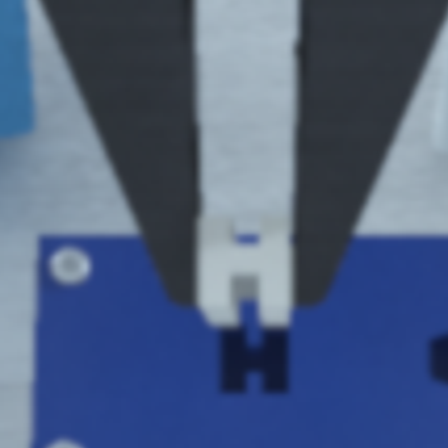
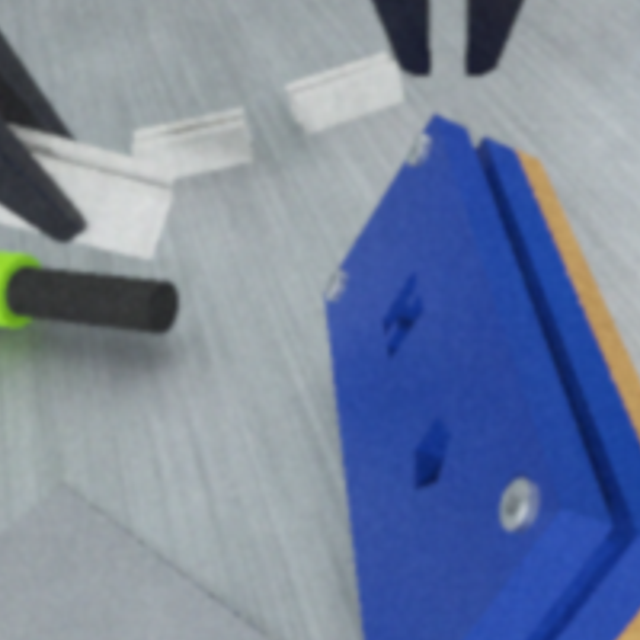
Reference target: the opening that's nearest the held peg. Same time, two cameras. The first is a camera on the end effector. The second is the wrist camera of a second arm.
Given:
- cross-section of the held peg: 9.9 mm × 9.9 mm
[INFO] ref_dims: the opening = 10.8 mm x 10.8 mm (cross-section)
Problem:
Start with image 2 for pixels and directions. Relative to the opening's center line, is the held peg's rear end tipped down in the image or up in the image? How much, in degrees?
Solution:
Down, 7°
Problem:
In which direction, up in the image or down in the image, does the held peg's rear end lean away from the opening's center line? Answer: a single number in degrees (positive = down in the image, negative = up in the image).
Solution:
7
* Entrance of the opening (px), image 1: [254, 358]
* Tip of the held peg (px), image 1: [250, 286]
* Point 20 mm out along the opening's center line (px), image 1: [255, 330]
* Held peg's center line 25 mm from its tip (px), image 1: [245, 261]
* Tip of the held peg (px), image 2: [162, 213]
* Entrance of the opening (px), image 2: [402, 314]
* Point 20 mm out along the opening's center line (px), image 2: [287, 270]
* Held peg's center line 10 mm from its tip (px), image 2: [94, 195]
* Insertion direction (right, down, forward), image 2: [0.85, 0.39, 0.34]
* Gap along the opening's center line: 40.7 mm
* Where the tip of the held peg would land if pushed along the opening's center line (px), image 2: [404, 307]
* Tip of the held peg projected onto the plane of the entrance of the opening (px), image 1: [249, 353]
